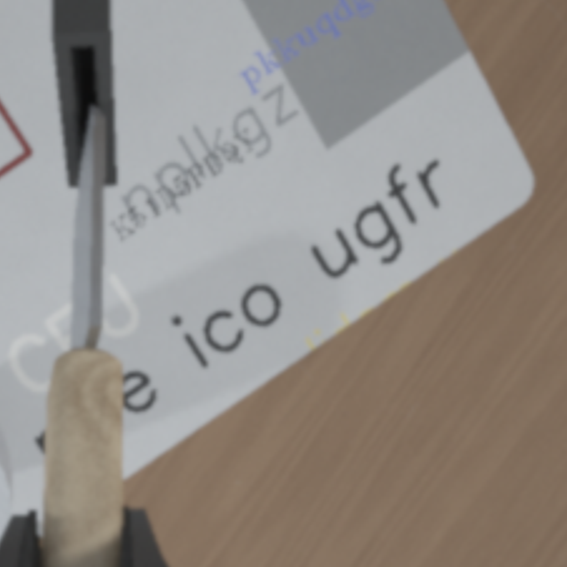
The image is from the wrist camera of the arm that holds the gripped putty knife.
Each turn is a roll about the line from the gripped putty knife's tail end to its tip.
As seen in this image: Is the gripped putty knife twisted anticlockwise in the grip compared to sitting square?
No

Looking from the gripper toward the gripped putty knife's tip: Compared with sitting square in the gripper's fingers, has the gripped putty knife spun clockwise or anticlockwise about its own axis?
Clockwise

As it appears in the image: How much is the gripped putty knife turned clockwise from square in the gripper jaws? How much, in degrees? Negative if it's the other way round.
11

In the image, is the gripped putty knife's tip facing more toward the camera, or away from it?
Away

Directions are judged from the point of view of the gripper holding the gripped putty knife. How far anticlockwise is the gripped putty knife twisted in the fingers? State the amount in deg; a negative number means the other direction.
-11
